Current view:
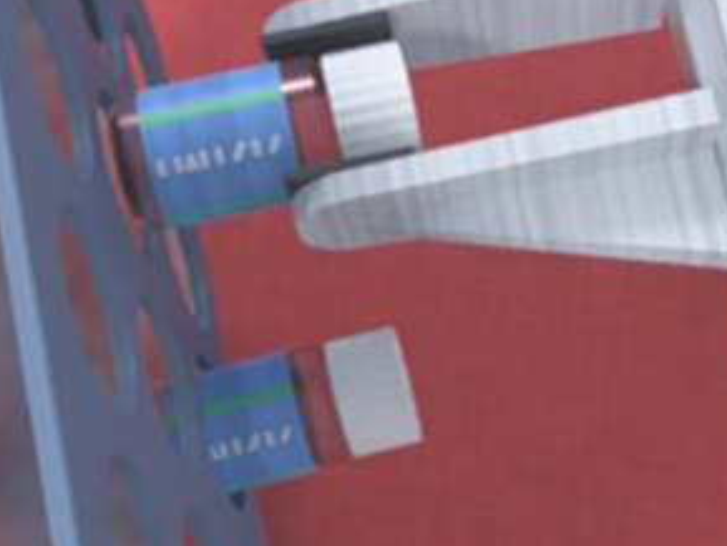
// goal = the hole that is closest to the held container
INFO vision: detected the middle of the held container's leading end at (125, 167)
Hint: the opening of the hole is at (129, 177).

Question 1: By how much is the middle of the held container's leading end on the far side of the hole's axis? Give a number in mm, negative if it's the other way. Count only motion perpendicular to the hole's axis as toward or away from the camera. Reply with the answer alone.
-5.5

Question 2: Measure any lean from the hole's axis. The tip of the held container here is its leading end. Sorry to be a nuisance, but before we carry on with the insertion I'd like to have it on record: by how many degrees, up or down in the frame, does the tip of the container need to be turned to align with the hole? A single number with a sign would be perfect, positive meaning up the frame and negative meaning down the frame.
-2.0°

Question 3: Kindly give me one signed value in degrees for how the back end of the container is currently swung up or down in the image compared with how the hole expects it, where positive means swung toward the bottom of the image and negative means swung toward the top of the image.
+2.0°

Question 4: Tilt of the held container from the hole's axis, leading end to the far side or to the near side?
near side

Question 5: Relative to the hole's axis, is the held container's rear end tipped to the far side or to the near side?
far side
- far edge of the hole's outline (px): (144, 173)
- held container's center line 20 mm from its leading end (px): (251, 140)
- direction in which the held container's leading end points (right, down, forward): [-0.97, 0.22, -0.08]
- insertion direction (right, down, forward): [-0.97, 0.25, -0.04]

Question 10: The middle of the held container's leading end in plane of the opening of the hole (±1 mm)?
yes
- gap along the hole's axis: 0.9 mm
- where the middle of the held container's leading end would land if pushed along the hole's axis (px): (119, 168)
